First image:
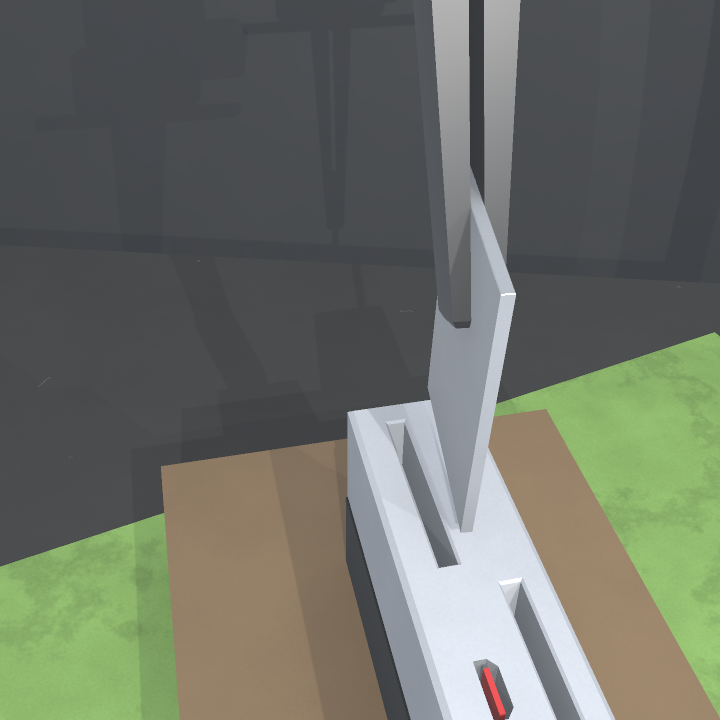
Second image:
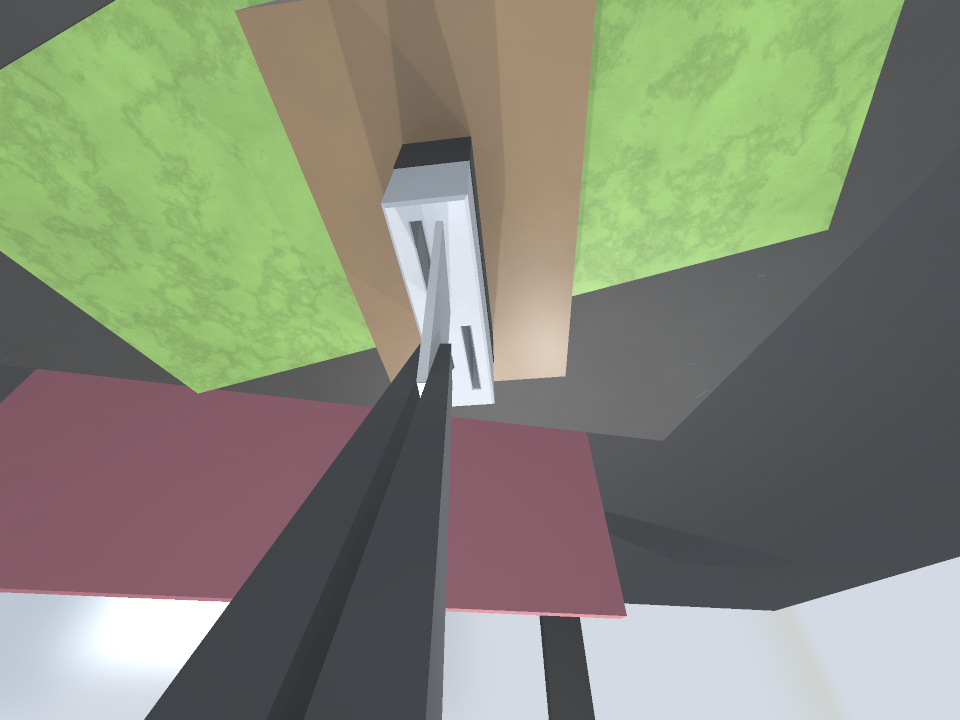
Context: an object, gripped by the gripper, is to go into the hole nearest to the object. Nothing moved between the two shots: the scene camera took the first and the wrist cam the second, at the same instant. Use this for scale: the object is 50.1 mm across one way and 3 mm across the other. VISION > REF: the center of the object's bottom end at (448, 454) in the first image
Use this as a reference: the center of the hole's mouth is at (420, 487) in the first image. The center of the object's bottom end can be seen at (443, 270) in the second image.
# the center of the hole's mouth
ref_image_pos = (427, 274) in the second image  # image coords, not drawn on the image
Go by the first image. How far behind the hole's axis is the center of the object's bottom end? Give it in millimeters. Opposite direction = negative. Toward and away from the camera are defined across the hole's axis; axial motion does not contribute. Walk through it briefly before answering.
The first image: tip at (448, 454), hole at (420, 487)
The second image: tip at (443, 270), hole at (427, 274)
Let g be the gap along the axis, d the offset away from the first image's camera, and s the offset to the right in the first image
s ≈ 6.7 mm
In the first image it looks 9.2 mm out along the axis: 0.68 g + 0.73 d - 0.01 s = 9.2
In the second image it looks -2.8 mm out along the axis: 0.57 g - 0.82 d + 0.01 s = -2.8
Solving: g = 5.7 mm, d = 7.4 mm
=> 7.4

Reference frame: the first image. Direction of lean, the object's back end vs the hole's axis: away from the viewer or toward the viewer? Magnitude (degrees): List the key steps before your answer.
If it were straight, the object would be seen about 45° from end-on
It's seen about 40° from end-on
Its back end leans 45 - 40 = 5° toward the viewer, so its tip points away from the viewer
=> 5° toward

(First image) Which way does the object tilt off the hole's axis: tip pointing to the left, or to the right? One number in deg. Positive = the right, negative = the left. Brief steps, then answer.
Tip at (448, 454)
50 mm back along its center line: (467, 315)
If it were straight, that would be at (463, 302)
The difference has a component of 5.4 px to the right
At about 4.35 px/mm, that's 5.4 / 4.35 = 1.2 mm
Its back end leans asin(1.2 / 50) = 1° that way, so its tip points to the left
=> -1

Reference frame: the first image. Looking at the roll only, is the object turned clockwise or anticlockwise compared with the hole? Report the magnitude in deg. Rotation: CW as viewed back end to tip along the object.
6° clockwise

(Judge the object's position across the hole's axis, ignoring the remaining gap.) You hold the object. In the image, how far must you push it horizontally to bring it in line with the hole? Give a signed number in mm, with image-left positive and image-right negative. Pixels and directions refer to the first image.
+6.7 mm

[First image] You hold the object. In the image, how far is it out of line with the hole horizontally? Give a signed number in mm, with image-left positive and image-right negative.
-6.7 mm
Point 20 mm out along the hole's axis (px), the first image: (424, 432)
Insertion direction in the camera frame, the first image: [-0.01, 0.78, 0.63]
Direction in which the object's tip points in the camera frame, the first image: [-0.02, 0.71, 0.70]
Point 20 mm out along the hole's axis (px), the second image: (423, 300)
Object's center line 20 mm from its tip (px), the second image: (441, 302)
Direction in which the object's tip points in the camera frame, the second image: [0.00, -0.79, 0.61]
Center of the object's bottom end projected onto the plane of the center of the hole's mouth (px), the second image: (444, 263)
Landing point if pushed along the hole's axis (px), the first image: (446, 469)

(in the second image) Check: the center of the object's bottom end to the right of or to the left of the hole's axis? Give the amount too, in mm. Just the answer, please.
7.0 mm right

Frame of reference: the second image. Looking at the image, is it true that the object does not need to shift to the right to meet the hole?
Yes
